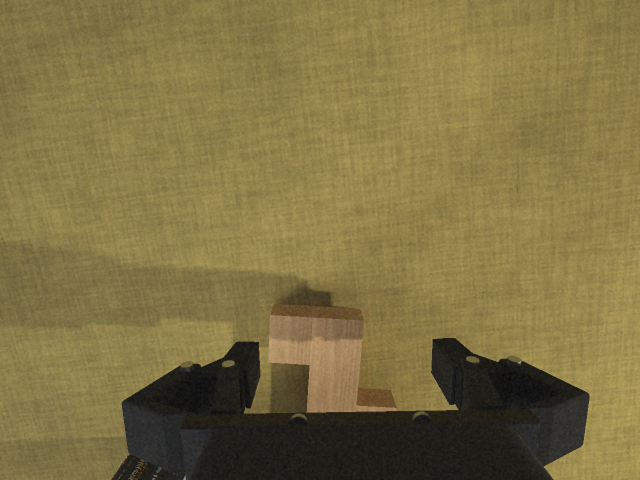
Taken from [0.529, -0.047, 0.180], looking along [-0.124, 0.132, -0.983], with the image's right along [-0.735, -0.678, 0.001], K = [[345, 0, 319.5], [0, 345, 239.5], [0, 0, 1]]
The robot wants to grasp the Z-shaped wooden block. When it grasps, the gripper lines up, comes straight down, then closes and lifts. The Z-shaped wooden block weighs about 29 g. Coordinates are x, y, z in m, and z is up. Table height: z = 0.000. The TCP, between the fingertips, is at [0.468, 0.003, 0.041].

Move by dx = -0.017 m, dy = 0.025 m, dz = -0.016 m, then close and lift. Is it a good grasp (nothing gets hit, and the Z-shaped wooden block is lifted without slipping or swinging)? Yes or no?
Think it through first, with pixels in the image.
Open fingertips: [258, 396] and [409, 394]
Their height above the table: 0.025 m
Way in: clear.
Between the pads: nothing. They close 0.009 m short of it.
Answer: No
